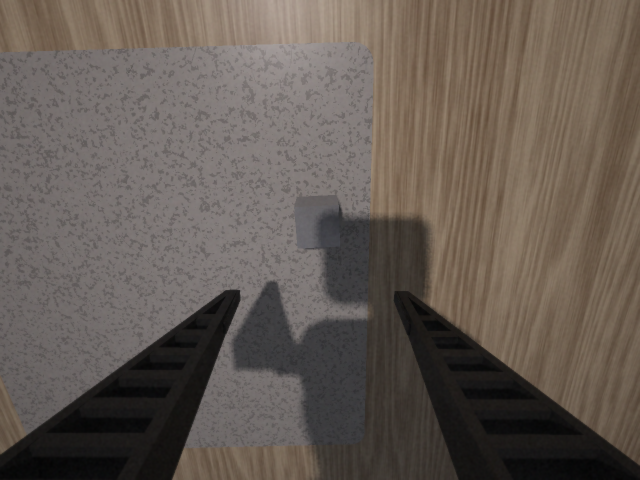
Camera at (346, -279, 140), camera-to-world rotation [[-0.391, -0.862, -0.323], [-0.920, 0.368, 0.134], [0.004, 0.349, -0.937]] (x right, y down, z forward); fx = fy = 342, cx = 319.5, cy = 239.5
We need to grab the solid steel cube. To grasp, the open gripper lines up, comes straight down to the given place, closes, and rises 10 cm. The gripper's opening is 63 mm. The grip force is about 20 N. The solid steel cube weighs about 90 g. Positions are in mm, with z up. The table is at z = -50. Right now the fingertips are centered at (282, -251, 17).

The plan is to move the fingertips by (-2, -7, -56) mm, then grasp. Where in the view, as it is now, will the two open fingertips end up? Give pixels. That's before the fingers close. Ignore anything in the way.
(274, 244) and (386, 245)

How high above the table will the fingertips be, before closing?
11 mm

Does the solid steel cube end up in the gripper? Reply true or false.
false

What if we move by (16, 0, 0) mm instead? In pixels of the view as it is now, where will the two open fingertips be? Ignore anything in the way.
(221, 262) and (381, 263)

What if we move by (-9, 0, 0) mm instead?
(250, 312) and (401, 313)
